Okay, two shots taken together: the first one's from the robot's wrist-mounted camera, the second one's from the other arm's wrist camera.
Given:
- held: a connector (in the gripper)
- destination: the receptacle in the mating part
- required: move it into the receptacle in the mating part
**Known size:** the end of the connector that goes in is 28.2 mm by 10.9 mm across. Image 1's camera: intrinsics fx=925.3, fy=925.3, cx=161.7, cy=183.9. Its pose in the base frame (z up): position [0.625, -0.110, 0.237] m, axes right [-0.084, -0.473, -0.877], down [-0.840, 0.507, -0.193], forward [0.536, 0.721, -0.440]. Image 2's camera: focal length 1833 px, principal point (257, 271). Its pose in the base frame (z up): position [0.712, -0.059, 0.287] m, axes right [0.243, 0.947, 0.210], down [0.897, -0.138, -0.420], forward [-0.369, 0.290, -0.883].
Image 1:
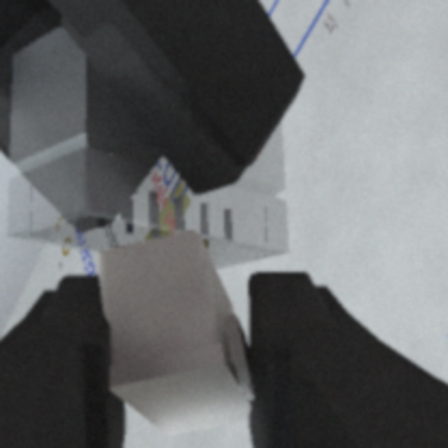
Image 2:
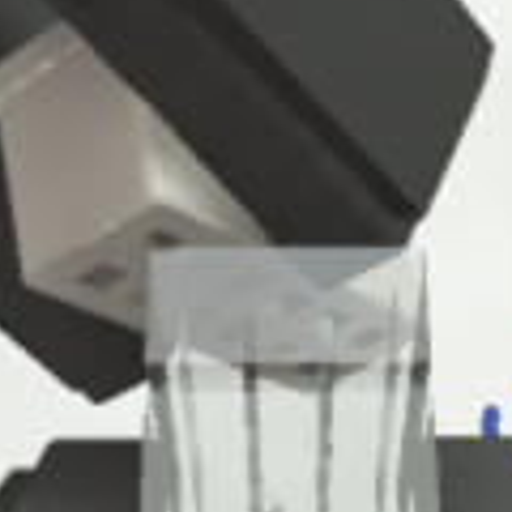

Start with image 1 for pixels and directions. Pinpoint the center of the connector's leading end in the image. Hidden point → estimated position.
(171, 281)

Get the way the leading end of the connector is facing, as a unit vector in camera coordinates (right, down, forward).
[-0.16, -0.89, 0.43]

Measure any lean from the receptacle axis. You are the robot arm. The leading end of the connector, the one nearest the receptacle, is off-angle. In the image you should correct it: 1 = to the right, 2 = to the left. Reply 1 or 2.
1

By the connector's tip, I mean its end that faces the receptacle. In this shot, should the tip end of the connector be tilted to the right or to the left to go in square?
It should be tilted to the right.

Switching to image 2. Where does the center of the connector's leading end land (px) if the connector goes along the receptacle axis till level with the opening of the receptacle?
(242, 380)

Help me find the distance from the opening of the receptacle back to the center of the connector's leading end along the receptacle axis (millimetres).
5

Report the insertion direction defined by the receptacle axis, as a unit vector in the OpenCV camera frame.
[0.00, 0.87, -0.49]

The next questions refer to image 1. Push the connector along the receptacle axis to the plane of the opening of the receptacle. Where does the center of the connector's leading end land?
(170, 240)

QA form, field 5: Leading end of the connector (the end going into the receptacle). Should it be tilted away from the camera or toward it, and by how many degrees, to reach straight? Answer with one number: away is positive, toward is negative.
-8°

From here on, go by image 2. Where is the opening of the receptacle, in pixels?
(288, 380)

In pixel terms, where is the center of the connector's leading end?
(242, 309)

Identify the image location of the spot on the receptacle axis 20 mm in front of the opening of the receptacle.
(285, 104)

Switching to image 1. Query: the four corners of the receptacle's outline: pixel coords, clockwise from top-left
(25, 235), (87, 214), (272, 253), (207, 268)

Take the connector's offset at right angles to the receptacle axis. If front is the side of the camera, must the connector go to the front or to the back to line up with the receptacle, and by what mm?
To the back, 2 mm.

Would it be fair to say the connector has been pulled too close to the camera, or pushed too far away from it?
pulled

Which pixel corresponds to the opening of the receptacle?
(154, 244)

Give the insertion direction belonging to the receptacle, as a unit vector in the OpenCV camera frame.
[-0.02, -0.95, 0.30]

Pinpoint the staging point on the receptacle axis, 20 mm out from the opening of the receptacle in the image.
(156, 418)

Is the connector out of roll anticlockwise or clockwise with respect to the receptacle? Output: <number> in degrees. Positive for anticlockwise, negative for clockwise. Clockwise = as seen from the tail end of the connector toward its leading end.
-37

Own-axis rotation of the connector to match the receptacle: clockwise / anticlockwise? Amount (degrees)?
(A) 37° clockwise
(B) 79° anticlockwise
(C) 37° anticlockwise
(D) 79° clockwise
C

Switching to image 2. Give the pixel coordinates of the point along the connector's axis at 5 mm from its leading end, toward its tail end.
(226, 241)

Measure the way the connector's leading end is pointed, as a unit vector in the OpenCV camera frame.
[0.20, 0.85, -0.49]

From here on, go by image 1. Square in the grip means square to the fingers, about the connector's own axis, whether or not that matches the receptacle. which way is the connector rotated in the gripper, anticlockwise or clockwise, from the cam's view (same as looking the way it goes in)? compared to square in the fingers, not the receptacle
anticlockwise

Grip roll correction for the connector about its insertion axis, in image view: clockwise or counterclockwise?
clockwise

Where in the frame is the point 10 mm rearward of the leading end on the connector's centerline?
(185, 366)
